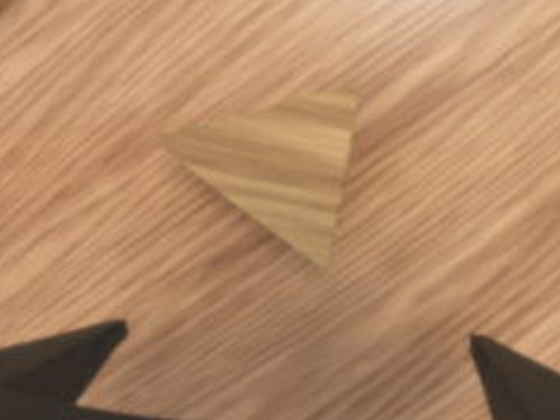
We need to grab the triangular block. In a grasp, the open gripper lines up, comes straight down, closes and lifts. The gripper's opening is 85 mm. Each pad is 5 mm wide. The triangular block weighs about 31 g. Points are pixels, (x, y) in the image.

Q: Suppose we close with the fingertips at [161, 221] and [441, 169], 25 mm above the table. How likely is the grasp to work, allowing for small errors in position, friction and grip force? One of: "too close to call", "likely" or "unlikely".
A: too close to call
